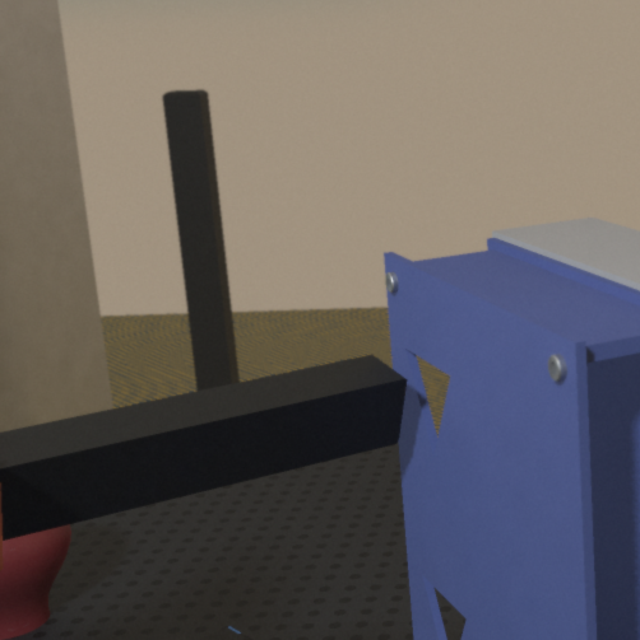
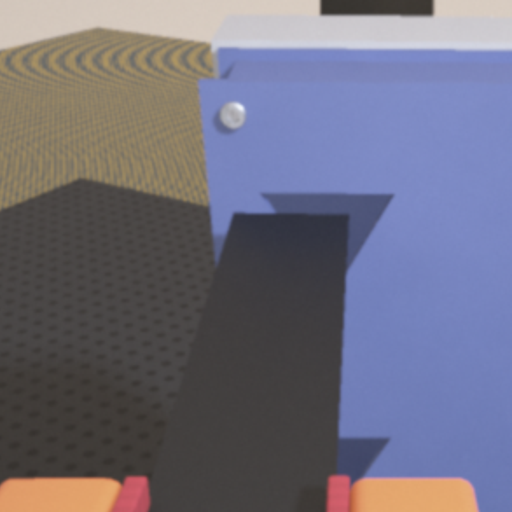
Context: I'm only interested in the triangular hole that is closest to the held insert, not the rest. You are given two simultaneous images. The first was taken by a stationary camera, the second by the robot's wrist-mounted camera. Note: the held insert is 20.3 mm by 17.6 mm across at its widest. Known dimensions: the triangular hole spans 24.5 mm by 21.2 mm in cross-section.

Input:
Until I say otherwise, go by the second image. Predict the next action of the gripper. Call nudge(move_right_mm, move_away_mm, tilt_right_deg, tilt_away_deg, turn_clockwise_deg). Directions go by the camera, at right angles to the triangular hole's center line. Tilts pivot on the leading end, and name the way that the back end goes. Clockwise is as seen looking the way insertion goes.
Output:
nudge(6.2, -1.0, 0, -2, -1)
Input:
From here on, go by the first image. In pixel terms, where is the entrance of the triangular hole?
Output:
(429, 393)
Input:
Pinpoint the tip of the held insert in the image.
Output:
(394, 391)
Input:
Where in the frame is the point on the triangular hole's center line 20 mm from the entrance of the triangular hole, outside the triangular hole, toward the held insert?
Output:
(337, 412)
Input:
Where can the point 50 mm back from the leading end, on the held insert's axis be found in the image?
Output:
(150, 446)
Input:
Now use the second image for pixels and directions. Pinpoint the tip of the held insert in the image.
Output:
(292, 242)
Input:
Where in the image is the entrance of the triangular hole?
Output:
(328, 230)
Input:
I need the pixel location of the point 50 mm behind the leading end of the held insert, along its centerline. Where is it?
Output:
(267, 399)
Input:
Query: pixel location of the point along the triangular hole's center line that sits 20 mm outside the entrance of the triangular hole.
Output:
(325, 276)
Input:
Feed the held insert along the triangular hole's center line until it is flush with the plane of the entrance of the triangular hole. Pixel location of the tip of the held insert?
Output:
(294, 231)
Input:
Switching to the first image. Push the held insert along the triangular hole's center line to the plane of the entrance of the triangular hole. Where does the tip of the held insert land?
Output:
(418, 387)
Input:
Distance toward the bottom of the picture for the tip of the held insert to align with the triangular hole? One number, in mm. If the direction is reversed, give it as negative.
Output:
1.9
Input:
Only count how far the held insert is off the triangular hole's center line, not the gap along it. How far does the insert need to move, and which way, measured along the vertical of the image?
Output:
1.9 mm toward the bottom
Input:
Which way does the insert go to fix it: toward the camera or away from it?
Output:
Toward the camera, 6.0 mm.
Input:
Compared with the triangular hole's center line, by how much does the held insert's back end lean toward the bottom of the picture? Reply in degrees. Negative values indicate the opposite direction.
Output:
2
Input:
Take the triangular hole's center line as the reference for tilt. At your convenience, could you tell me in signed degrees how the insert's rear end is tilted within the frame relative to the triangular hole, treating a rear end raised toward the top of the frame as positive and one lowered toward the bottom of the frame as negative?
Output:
-2°
